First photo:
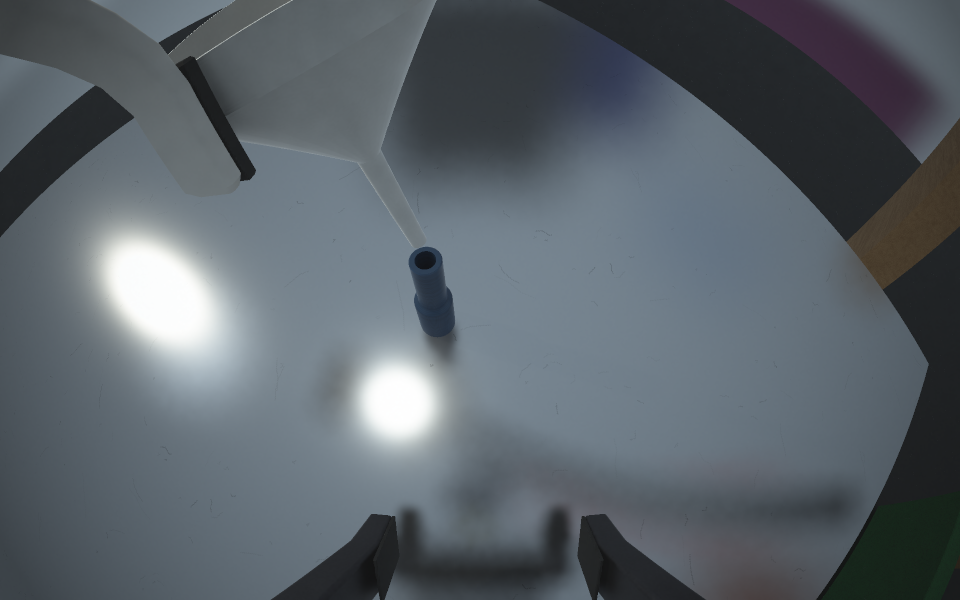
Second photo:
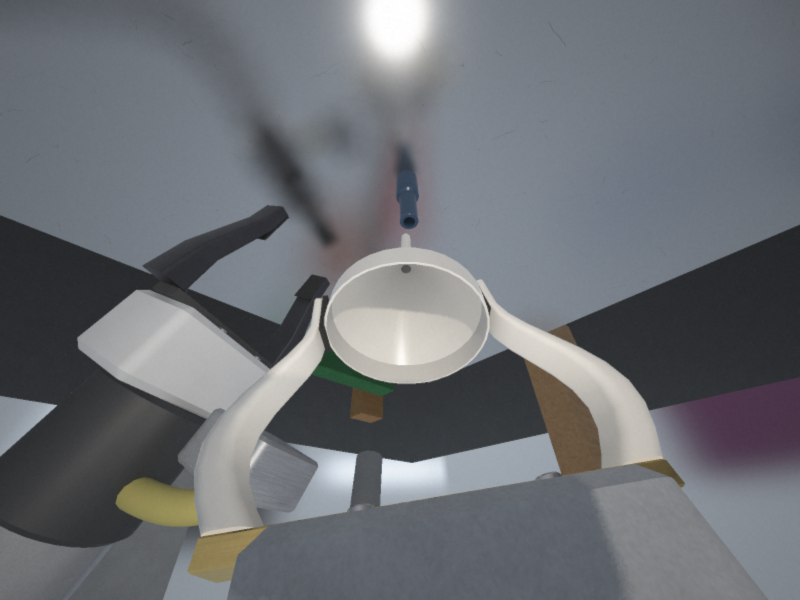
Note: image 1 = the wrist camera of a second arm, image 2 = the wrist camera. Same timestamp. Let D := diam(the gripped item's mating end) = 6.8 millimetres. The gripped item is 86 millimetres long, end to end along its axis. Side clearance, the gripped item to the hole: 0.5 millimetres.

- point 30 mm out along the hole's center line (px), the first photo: x=414, y=205
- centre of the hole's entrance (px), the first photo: x=425, y=260
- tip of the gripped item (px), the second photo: x=405, y=237
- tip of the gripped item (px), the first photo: x=418, y=241
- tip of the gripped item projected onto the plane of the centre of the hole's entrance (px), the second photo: x=405, y=222
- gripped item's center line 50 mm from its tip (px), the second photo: x=406, y=281
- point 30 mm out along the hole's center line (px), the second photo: x=411, y=252
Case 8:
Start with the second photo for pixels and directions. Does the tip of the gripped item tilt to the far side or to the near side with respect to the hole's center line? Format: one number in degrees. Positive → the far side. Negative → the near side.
14
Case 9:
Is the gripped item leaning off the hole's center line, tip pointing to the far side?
yes
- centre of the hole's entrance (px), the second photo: x=409, y=222
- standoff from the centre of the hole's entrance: 16 mm
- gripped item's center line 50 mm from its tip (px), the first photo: x=347, y=117
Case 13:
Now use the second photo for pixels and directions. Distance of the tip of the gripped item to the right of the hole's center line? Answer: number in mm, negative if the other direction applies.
-3
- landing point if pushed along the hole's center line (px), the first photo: x=423, y=266
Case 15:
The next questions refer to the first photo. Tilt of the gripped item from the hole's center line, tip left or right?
right
